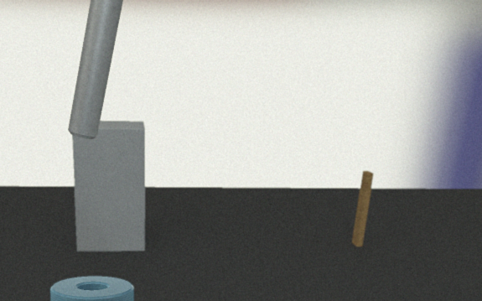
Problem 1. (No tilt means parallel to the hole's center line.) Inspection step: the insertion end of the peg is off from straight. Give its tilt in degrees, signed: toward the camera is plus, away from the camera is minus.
-8°
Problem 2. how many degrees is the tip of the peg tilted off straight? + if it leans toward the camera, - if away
-8°
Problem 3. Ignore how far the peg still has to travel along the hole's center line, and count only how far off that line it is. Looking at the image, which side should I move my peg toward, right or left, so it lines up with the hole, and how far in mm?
Right, 1.7 mm
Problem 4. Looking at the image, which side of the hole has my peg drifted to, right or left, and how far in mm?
Left, 1.7 mm
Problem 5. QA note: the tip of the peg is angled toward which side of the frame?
Left
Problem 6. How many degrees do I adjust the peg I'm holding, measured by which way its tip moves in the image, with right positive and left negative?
11°
